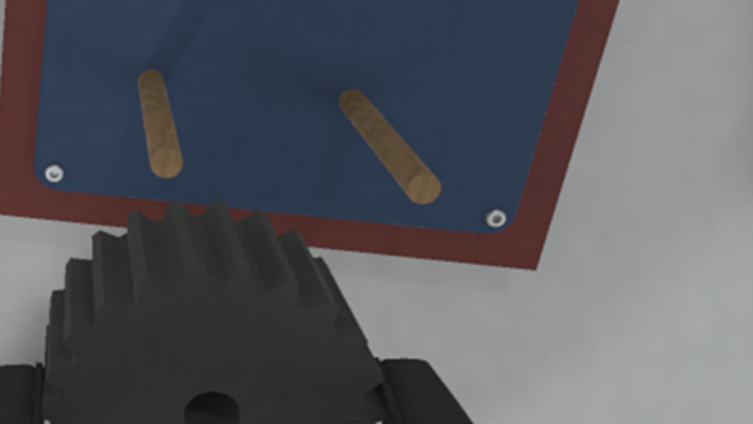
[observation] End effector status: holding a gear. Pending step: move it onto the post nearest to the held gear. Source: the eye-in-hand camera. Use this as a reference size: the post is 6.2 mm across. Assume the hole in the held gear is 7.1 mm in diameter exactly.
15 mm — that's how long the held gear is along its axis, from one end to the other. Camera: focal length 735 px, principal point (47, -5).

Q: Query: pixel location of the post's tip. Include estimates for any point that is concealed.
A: (166, 163)
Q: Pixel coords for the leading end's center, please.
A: (193, 329)
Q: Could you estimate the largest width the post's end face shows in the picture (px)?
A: 33 px
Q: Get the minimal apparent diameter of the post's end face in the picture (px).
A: 29 px
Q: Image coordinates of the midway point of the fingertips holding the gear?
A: (203, 371)
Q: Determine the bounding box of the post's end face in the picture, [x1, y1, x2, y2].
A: [150, 148, 182, 177]
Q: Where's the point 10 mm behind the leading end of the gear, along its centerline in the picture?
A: (205, 383)
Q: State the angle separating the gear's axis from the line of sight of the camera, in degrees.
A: 41 degrees
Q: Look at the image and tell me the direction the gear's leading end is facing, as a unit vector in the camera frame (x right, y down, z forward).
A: [0.03, -0.27, 0.96]
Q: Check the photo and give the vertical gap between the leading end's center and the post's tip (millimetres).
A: 38 mm
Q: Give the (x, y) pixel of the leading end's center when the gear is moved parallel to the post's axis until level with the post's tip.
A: (167, 189)
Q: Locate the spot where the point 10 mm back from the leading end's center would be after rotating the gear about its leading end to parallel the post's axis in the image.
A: (203, 384)
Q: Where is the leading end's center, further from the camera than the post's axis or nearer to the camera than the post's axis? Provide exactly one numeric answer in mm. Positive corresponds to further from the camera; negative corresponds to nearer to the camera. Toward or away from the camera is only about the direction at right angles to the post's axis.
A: 6
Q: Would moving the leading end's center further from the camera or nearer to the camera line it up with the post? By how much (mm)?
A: nearer, 6 mm
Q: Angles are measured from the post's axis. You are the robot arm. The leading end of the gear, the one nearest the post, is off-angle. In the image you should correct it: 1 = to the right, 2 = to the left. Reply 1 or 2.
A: 1
